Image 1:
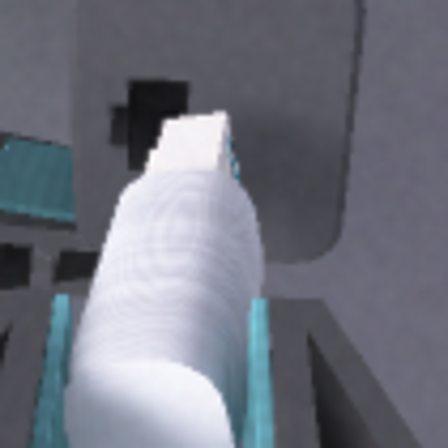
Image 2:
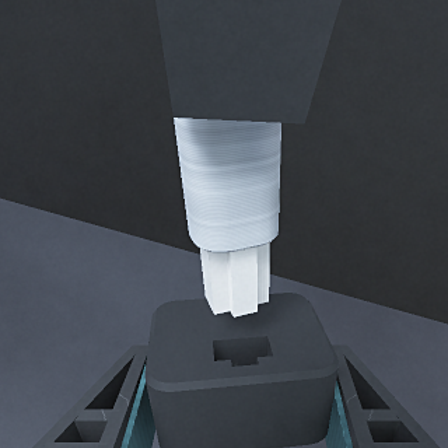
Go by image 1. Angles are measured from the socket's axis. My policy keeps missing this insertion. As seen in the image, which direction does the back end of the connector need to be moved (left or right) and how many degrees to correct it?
Right, 6 degrees
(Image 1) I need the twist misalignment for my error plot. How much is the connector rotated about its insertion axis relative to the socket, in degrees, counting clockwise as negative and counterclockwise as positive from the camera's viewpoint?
13°
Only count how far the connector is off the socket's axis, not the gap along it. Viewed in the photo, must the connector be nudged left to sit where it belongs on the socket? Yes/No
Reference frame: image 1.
Yes
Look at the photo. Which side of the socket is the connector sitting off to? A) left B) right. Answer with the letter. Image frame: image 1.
B
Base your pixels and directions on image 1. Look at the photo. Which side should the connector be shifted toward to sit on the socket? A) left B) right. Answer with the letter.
A
